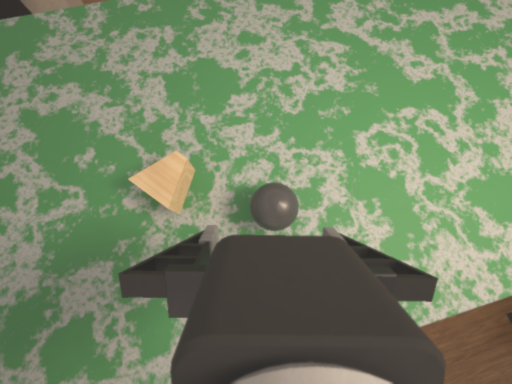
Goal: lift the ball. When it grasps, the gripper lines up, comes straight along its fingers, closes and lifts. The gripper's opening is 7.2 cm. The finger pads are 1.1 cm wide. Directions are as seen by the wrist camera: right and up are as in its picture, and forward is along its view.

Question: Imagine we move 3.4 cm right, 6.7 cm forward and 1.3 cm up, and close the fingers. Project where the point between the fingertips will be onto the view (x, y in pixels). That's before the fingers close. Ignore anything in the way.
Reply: (299, 208)

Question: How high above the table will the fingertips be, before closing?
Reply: 2.8 cm

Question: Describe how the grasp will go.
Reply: A finger hits the ball on the way in.

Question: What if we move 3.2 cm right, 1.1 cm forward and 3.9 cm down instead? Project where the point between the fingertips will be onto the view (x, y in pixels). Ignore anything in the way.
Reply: (311, 284)

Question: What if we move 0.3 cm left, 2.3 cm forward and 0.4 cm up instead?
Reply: (265, 223)

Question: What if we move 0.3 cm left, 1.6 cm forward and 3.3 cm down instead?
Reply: (264, 273)

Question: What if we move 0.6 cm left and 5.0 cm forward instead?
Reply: (260, 224)

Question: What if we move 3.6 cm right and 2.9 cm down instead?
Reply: (321, 276)

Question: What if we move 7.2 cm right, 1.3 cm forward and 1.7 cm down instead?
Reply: (364, 254)

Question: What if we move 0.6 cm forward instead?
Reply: (269, 233)

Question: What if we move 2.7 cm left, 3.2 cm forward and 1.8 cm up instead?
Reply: (235, 206)
